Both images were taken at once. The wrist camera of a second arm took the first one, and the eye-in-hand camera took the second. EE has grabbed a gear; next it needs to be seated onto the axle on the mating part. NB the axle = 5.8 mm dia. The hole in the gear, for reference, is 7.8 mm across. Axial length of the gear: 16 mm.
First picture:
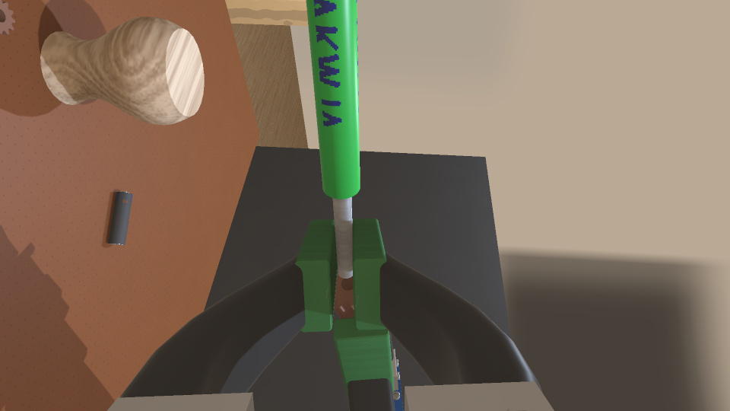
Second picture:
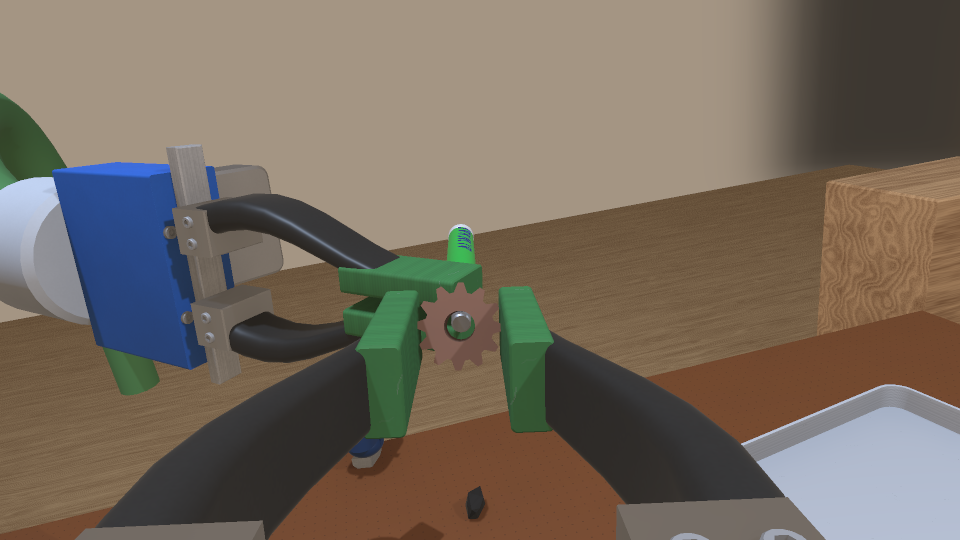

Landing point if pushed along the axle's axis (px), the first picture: (350, 273)
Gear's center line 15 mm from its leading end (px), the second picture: (459, 326)
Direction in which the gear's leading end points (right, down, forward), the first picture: [-0.37, -0.69, -0.62]
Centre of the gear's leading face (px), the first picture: (350, 281)
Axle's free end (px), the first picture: (346, 273)

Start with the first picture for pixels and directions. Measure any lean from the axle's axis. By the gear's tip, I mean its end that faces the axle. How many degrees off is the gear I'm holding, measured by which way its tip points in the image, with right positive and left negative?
-21.7°

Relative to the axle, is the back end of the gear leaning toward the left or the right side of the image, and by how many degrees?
Toward the right side, 21.7 degrees

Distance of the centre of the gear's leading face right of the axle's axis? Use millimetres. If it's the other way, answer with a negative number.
+2

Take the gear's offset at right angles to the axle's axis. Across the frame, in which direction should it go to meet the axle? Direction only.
left
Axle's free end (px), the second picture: (461, 323)
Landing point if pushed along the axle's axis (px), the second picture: (460, 318)
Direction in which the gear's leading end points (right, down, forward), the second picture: [-0.02, 0.07, 1.00]
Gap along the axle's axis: 5 mm
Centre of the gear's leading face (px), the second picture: (460, 325)
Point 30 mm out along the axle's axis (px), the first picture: (348, 321)

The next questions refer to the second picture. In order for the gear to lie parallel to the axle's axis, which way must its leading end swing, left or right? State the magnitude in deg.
Left, 1.4°
